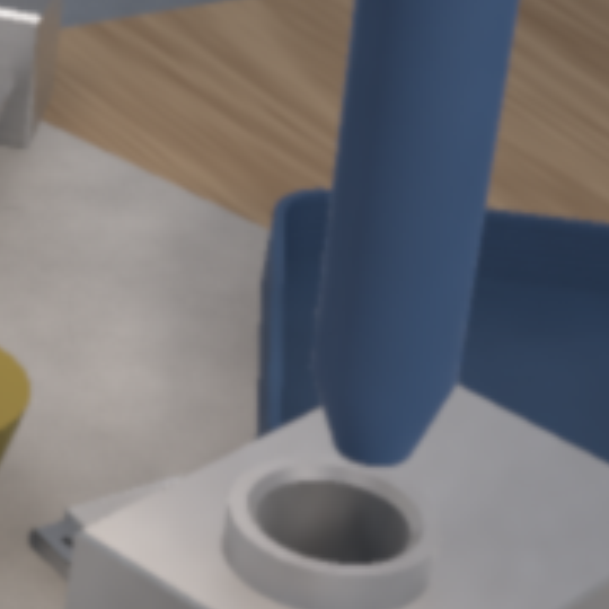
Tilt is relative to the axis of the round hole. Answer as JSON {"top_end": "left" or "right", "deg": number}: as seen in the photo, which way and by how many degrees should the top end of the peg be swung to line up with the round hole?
{"top_end": "right", "deg": 4}

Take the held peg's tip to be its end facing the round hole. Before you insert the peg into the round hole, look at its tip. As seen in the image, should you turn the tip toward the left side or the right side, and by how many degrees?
The left side, 4 degrees

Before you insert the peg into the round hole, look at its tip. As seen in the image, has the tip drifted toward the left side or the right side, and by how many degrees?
The right side, 4 degrees

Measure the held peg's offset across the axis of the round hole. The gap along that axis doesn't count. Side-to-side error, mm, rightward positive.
3.7 mm

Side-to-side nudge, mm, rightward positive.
-3.7 mm

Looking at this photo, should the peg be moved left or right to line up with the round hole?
It should be moved left.

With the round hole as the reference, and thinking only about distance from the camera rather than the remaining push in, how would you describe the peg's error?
Further from the camera than the target

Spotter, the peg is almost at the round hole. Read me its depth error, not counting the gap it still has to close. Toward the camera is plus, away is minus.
-2.9 mm

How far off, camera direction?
2.9 mm too far from the camera.
